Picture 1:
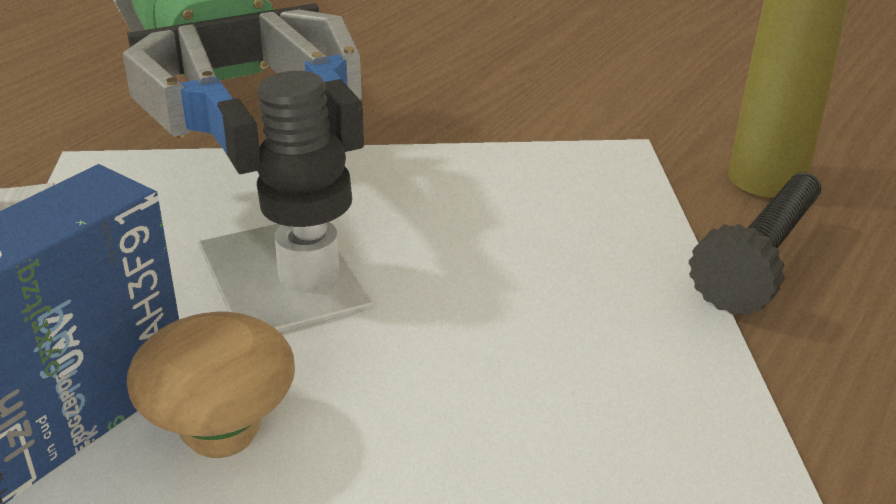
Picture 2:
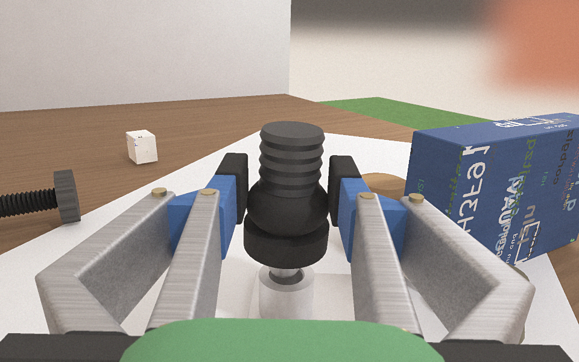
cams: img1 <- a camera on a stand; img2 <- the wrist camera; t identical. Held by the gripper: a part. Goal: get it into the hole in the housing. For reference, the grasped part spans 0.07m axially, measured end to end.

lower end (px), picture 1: (310, 232)
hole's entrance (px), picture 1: (305, 234)
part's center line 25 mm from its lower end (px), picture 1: (303, 181)
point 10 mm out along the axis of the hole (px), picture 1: (304, 214)
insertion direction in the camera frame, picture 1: [-0.01, 0.82, 0.57]
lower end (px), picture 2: (283, 269)
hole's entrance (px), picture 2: (286, 273)
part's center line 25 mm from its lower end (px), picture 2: (286, 224)
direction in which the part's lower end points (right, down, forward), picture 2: [-0.06, 0.91, 0.40]
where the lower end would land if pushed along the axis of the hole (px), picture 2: (283, 271)
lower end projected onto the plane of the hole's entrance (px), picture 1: (310, 235)
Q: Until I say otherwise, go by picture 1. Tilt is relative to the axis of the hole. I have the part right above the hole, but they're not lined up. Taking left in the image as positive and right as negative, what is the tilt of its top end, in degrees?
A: 3°
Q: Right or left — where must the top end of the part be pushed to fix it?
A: It must be pushed to the right.
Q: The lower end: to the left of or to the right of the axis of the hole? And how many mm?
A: 2 mm right
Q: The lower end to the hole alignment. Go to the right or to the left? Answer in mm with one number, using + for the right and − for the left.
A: -2
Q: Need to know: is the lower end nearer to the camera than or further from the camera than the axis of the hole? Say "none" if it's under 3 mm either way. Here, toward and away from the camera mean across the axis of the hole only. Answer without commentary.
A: none
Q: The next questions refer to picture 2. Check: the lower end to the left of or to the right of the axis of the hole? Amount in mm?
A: 2 mm left
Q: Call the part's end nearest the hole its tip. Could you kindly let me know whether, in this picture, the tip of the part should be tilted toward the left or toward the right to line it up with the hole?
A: The tip should be tilted toward the right.
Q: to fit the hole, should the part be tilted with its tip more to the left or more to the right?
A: right
